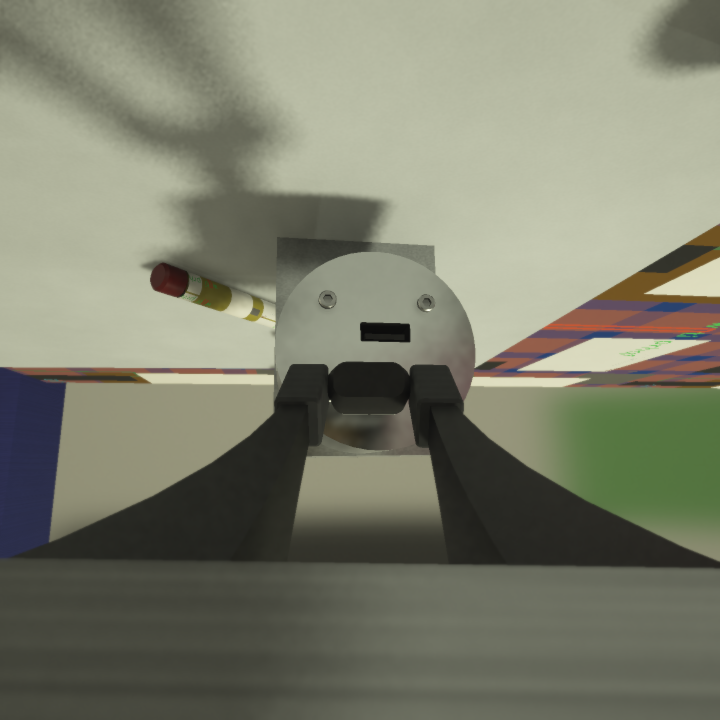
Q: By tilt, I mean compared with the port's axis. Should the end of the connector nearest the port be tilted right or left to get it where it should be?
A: left
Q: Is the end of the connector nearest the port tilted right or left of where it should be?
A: right
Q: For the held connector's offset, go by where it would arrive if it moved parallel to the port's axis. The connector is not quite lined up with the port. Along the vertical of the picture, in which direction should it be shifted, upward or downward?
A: Upward
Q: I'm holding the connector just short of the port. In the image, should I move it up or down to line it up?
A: up
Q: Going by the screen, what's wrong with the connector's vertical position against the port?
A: It's low
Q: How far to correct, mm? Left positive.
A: -4.7 mm
